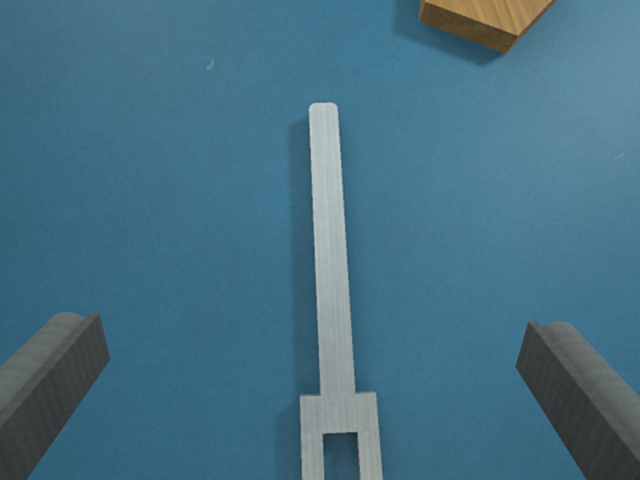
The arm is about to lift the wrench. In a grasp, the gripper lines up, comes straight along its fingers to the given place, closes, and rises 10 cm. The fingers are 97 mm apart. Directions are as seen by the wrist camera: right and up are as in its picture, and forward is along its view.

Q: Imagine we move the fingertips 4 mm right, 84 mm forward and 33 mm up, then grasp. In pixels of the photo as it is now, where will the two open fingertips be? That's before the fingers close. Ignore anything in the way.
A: [216, 216] and [435, 220]

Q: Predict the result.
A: It's held firmly, and lifts cleanly.

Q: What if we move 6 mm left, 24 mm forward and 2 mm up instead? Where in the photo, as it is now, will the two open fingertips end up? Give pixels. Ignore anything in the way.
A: [129, 308] and [459, 314]

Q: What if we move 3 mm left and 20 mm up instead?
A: [92, 250] and [506, 259]
